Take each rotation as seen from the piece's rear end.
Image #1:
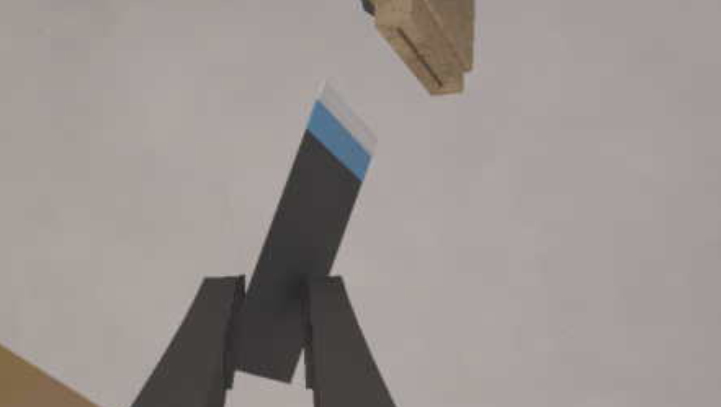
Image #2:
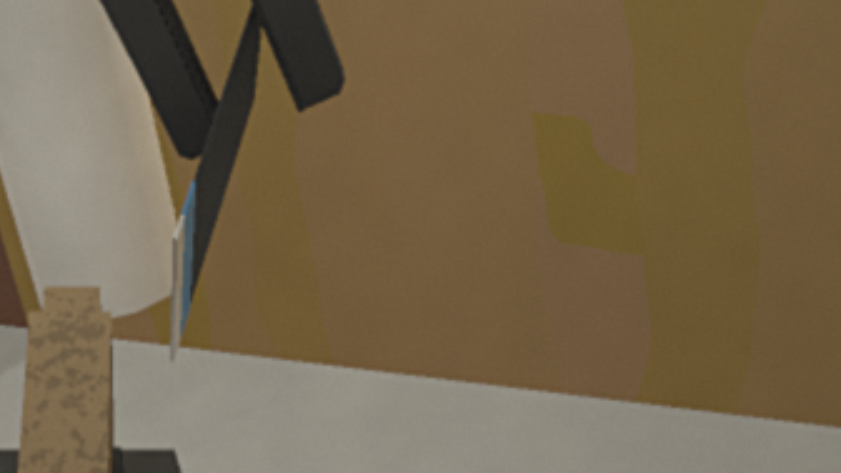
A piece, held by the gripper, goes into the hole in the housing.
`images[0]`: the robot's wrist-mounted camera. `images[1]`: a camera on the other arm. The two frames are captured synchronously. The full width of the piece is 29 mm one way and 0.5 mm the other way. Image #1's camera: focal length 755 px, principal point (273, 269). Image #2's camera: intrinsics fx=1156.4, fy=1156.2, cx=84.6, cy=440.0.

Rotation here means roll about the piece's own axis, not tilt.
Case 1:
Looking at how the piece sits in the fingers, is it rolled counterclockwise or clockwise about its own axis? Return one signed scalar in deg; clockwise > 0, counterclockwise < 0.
-28
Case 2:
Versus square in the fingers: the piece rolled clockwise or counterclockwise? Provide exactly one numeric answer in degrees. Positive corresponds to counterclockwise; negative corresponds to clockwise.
28
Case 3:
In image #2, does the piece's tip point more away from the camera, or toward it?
Toward
